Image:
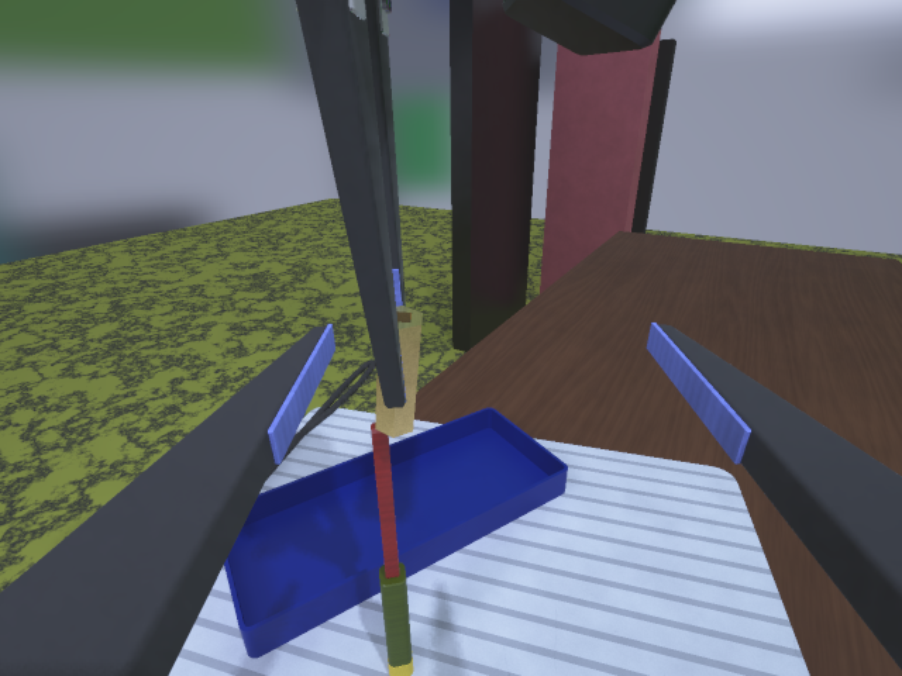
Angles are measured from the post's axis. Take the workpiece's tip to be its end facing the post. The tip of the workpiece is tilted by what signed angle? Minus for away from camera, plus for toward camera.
-7°
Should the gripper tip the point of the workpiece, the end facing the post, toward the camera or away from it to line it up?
Toward the camera
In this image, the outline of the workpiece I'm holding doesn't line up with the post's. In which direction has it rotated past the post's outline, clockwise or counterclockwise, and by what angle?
Clockwise, 10°.
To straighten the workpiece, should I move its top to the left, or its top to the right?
Top to the left
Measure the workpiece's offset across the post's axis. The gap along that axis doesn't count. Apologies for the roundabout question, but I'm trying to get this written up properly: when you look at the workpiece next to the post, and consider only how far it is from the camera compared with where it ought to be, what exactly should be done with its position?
Move it farther from the camera
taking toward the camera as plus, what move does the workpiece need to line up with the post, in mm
-5.1 mm
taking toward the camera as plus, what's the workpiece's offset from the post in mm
+5.1 mm
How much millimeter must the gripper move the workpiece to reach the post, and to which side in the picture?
6.1 mm to the left
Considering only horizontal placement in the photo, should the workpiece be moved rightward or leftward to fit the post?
It should be moved leftward.
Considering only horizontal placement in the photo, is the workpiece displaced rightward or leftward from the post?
It's displaced rightward.
